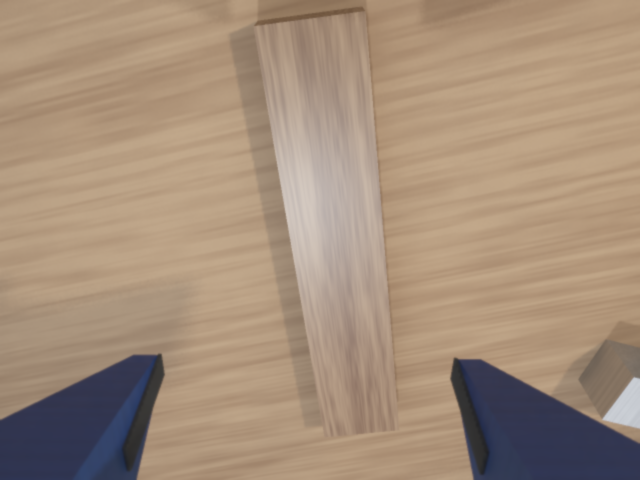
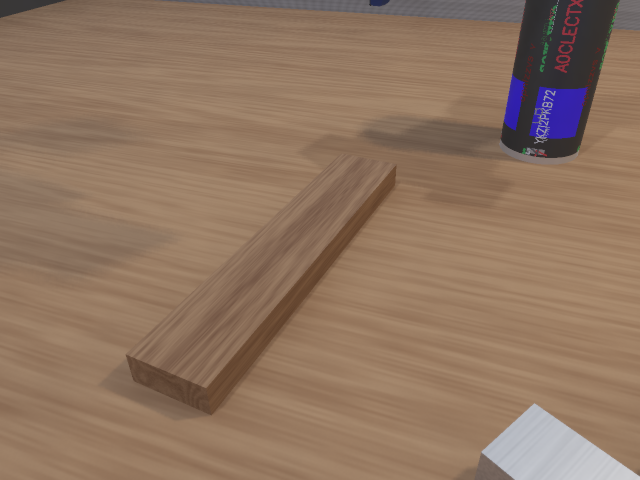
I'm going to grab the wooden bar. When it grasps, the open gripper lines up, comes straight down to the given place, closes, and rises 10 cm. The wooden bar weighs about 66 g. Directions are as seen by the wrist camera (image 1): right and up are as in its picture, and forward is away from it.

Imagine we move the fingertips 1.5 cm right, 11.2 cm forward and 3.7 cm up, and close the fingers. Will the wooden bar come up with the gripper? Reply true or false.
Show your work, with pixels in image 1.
Open fingertips: (274, 216) and (424, 219)
Their height above the table: 0.3 cm
Way in: clear.
The fingers overlap it by 1.2 cm from their tips.
Width at the pads: 3.7 cm
Once gripped, the pads press on it about 5° from head-on.
Weight: about 66 g
Center of mass: (340, 259), 1.8 cm horizontally from the middle of where it's gripped
The pads can hold that.
Answer: true

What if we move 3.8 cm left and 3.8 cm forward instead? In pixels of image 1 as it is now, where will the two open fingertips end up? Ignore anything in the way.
(70, 333) and (289, 336)

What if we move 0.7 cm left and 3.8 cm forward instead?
(176, 333) and (395, 337)

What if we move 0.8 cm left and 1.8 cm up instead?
(125, 282) and (413, 287)

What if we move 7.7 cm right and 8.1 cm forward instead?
(437, 314) and (609, 316)

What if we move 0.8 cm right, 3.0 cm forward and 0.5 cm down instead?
(223, 358) and (453, 361)

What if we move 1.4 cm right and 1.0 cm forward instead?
(236, 354) and (501, 358)
